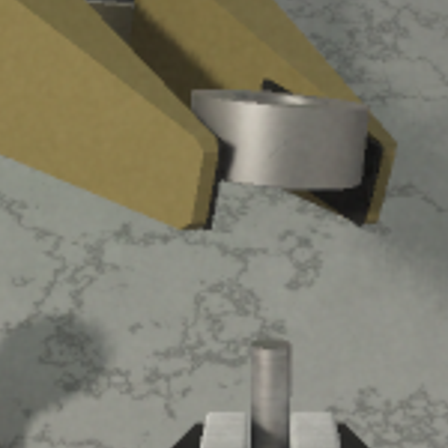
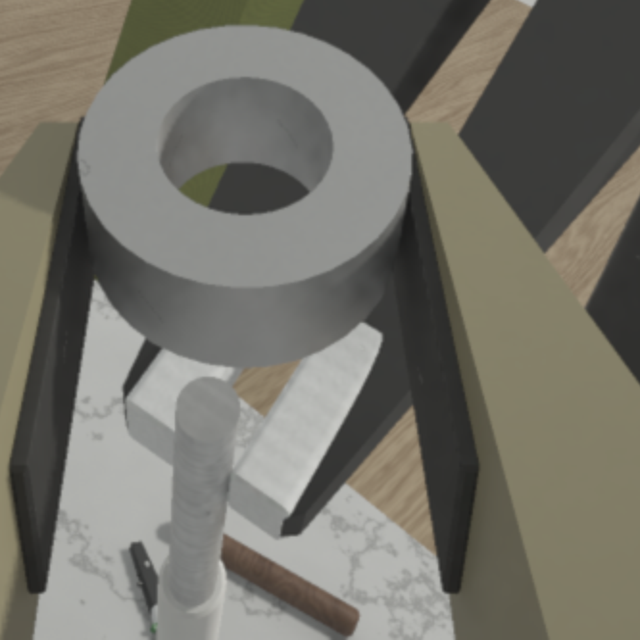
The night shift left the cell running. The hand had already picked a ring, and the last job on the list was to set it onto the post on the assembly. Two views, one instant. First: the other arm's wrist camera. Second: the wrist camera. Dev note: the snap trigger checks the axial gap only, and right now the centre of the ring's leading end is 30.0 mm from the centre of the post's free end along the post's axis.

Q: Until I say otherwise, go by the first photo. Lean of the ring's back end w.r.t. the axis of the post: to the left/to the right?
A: Right

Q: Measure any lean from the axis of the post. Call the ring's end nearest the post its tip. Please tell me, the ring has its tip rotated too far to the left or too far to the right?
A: Too far to the left.

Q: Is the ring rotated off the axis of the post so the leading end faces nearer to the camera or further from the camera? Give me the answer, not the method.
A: Further

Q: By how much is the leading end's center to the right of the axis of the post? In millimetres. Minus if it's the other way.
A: 0.7

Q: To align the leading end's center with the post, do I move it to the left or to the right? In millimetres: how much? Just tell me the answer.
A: Left, 0.7 mm

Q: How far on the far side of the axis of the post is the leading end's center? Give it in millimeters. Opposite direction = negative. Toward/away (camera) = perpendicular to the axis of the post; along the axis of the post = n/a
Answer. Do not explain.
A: -4.7

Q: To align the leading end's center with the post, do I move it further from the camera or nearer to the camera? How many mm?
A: Further, 4.7 mm
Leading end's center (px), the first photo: (274, 174)
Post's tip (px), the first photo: (270, 343)
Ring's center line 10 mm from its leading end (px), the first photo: (279, 112)
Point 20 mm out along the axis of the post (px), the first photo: (270, 230)
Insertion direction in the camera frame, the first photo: [0.00, 0.96, 0.28]
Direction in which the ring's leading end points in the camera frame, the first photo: [-0.08, 0.94, 0.32]
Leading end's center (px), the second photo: (243, 226)
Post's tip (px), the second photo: (208, 408)
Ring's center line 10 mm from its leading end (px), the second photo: (244, 157)
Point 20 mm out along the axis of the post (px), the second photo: (216, 321)
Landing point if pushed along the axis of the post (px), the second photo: (227, 369)
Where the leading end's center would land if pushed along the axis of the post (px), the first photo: (274, 350)
